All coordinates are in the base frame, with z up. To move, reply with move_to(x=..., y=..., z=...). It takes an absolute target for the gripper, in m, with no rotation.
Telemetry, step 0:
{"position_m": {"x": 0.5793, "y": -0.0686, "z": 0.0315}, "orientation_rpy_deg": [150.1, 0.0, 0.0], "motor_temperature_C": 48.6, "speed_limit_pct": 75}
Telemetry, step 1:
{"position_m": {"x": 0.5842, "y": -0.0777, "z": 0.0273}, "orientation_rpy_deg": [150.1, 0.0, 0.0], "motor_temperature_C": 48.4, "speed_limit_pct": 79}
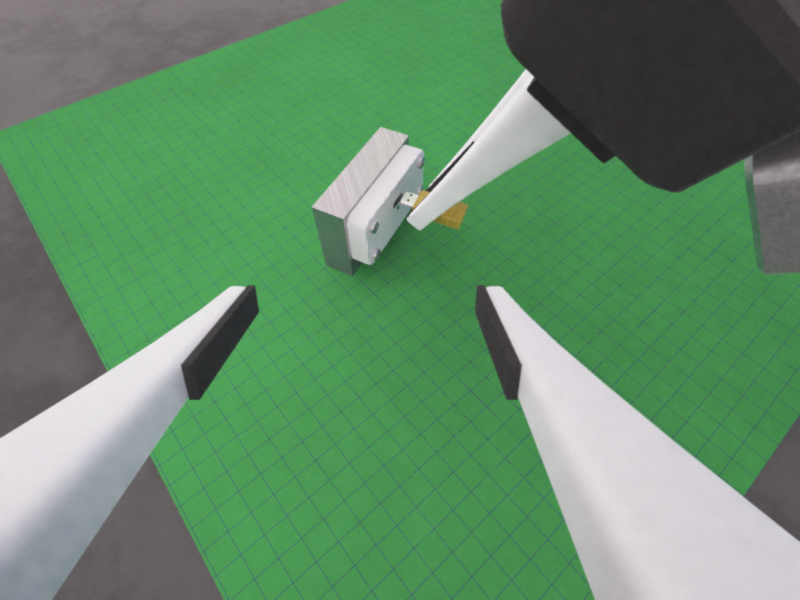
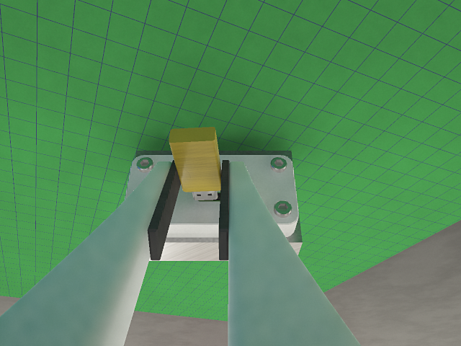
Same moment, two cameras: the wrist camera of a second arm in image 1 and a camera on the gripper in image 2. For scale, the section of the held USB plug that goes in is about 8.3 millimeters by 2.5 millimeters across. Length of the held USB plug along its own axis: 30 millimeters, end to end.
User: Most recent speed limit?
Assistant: 79%

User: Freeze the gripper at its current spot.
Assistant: move_to(x=0.5842, y=-0.0777, z=0.0273)
